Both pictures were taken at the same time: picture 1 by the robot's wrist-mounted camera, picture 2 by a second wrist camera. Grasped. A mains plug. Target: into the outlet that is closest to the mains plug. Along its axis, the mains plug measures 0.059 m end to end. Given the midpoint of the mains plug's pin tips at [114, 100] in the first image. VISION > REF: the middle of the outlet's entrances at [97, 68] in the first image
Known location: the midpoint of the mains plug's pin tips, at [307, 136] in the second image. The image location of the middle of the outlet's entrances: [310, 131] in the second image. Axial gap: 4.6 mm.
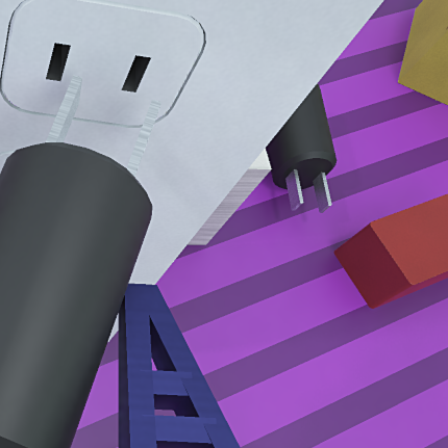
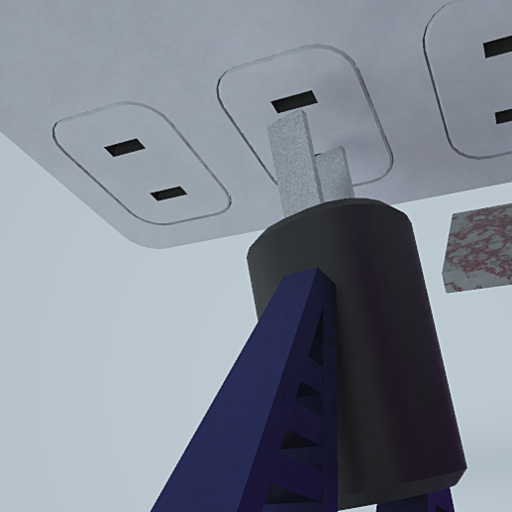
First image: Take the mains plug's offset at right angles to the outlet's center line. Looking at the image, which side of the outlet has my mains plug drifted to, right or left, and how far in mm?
Right, 3 mm
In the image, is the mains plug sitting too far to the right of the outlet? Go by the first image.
Yes
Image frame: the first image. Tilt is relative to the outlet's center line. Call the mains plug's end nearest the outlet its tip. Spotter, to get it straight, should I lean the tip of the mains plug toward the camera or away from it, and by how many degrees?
Away from the camera, 4°
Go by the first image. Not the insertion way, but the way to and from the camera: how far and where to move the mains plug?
2 mm closer to the camera
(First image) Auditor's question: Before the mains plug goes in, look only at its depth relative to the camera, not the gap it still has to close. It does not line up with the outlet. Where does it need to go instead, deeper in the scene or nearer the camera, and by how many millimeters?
Nearer the camera, 2 mm
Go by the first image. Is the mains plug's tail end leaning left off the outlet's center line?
Yes
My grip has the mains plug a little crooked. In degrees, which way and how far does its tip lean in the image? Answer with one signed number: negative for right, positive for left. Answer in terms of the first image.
-19°
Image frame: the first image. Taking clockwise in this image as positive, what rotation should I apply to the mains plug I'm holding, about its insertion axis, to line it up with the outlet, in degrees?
+8°
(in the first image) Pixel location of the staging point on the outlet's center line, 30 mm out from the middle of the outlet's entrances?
[97, 231]
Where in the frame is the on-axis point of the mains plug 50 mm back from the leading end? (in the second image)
[369, 439]
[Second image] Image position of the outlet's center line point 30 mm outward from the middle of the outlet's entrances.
[294, 283]
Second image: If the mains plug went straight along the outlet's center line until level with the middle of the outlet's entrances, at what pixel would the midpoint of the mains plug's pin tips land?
[309, 115]
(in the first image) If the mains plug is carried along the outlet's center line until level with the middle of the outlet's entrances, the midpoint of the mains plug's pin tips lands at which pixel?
[114, 77]
